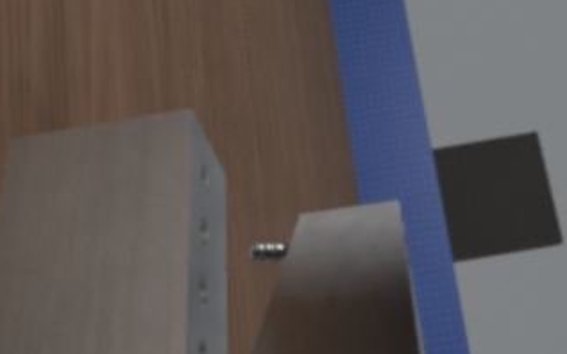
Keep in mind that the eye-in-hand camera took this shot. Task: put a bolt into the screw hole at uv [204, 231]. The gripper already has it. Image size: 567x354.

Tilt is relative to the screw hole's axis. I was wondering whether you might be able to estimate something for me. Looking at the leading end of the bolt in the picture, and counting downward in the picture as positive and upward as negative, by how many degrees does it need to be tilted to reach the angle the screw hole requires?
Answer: +8°
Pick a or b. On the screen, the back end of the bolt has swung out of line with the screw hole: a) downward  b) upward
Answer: a
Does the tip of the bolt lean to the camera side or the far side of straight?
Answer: It leans to the far side, by 12°.
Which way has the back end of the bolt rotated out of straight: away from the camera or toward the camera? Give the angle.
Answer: Toward the camera, 12°
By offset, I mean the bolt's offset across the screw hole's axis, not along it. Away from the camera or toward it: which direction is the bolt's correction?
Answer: Toward the camera.
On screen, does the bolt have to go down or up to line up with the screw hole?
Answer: Up
